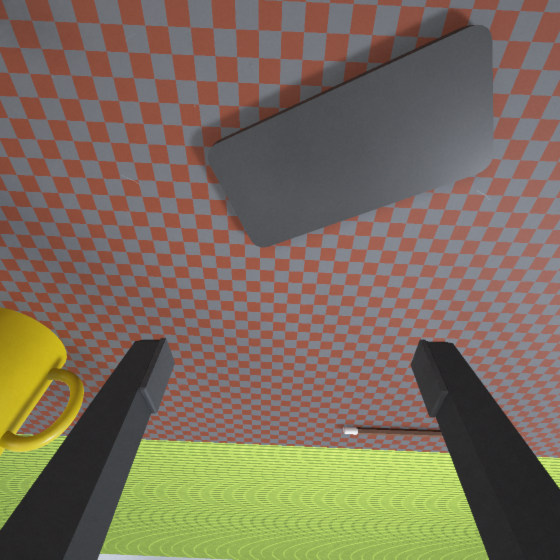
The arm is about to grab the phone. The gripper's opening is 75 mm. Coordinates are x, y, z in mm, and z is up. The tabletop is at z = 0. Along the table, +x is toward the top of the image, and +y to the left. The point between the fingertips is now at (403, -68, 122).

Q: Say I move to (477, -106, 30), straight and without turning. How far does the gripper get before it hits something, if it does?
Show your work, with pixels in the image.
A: Path of the gripper's tip: (291, 350) to (393, 47)
Height above the table: 122 mm to 30 mm
Nothing is in the way.
Answer: All the way
